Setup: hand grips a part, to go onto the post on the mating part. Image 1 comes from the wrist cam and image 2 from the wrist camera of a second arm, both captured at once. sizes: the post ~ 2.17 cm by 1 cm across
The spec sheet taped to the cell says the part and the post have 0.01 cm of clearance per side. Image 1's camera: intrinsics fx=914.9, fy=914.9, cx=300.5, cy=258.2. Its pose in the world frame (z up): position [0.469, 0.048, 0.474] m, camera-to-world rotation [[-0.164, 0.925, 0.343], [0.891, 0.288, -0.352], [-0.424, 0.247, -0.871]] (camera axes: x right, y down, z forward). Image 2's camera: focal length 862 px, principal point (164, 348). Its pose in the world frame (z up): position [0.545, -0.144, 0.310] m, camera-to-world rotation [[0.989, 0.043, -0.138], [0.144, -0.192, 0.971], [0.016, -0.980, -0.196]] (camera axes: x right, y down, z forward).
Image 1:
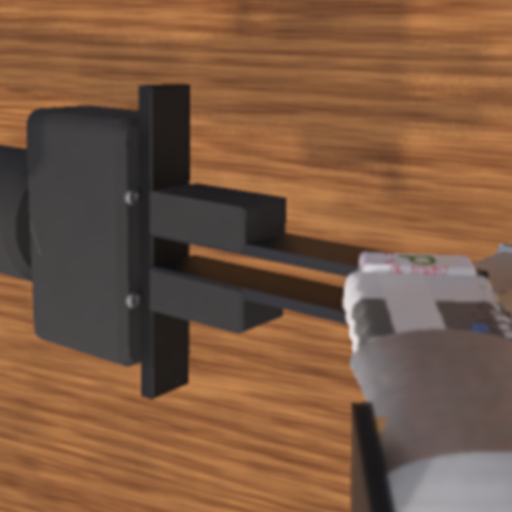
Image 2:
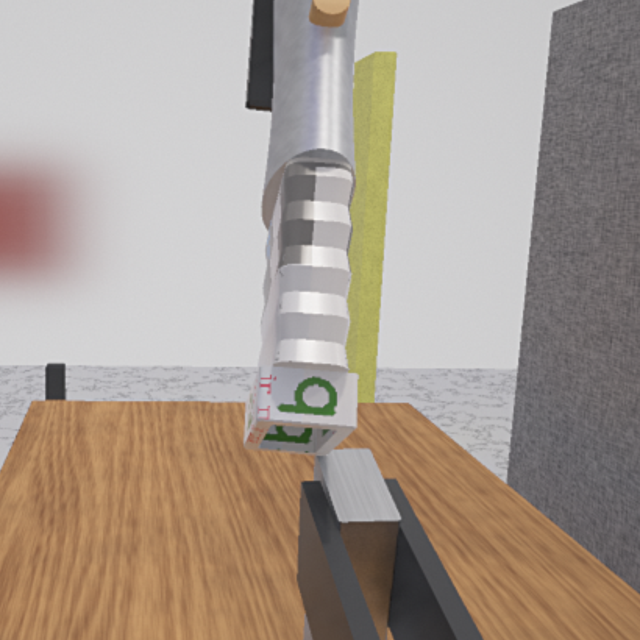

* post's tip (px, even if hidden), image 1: (430, 316)
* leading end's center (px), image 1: (412, 282)
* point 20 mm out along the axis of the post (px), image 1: (387, 334)
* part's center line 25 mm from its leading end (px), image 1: (428, 325)
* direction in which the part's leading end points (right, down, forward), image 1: [-0.04, -0.36, 0.93]
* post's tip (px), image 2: (355, 482)
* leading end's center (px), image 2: (294, 439)
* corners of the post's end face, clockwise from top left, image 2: (314, 450), (369, 448), (402, 520), (339, 522)
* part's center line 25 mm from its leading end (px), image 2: (301, 297)
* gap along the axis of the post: 9.2 mm
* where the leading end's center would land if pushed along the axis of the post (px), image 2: (292, 486)
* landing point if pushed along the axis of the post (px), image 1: (431, 275)
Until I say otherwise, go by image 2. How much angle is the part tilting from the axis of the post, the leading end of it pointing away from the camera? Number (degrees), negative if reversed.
-41
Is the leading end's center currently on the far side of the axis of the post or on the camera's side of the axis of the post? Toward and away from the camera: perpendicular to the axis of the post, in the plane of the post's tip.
camera's side
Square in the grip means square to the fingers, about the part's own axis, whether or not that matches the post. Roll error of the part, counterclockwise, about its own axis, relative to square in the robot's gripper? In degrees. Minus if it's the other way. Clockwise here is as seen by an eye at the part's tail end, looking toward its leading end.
-4
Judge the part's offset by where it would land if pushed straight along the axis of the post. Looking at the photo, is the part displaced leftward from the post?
Yes
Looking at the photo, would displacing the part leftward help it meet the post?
No
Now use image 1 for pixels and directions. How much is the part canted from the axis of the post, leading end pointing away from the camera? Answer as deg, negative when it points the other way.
34
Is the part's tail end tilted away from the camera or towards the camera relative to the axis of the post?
towards
